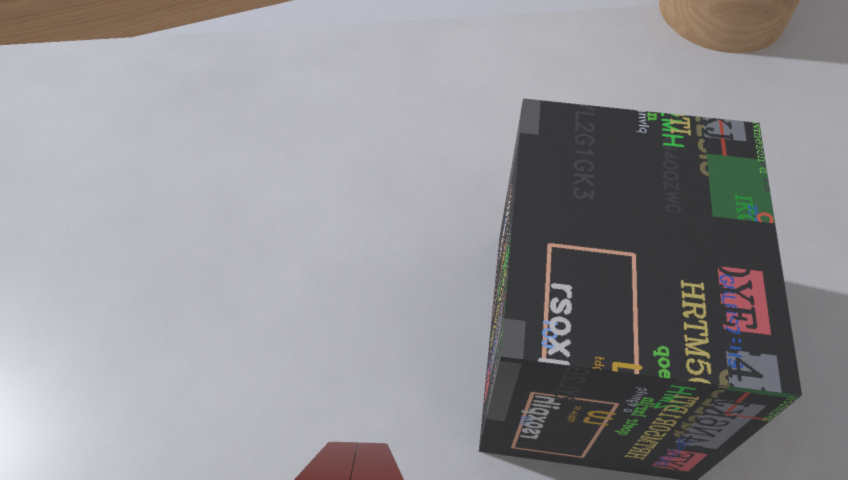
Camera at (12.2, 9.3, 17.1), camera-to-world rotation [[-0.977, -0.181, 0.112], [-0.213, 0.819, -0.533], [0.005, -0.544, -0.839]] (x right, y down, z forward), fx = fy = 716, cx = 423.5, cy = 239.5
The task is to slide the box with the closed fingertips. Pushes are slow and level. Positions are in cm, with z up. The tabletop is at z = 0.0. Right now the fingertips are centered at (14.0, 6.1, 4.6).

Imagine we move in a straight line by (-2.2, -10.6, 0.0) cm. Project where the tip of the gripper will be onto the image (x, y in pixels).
(554, 61)

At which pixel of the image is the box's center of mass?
(611, 295)

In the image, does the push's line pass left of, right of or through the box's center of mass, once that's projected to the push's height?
Left of it

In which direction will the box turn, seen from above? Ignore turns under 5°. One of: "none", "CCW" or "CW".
CW

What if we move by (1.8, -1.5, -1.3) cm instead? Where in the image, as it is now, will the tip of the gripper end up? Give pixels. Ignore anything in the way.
(295, 387)

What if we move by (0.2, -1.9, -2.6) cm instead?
(382, 404)

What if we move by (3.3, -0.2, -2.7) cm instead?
(221, 451)

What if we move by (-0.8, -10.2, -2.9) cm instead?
(488, 141)
